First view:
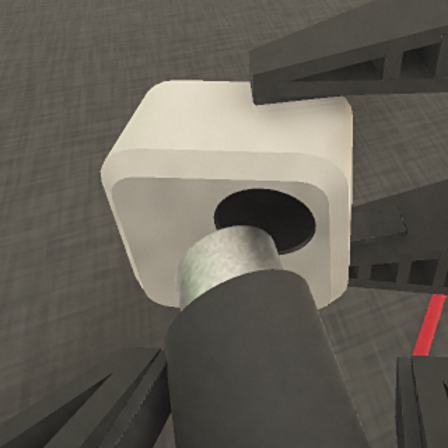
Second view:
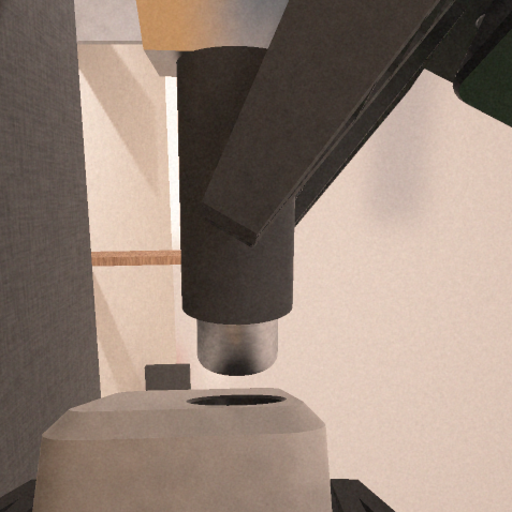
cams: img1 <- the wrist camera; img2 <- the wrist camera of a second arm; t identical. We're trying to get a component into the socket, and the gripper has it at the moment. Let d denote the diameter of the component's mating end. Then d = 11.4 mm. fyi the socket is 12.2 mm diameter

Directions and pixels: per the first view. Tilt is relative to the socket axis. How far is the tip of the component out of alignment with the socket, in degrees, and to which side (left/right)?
25.1 degrees, left
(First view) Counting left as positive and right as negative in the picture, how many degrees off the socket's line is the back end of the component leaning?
-25.1°
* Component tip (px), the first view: (226, 259)
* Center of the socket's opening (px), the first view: (265, 223)
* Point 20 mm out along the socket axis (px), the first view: (224, 407)
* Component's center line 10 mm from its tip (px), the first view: (246, 341)
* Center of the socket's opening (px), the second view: (236, 399)
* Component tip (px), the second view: (237, 356)
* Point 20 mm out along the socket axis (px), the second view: (235, 250)
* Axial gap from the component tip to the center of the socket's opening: 5.3 mm
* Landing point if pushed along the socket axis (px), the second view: (237, 396)
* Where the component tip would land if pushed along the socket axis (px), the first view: (236, 221)
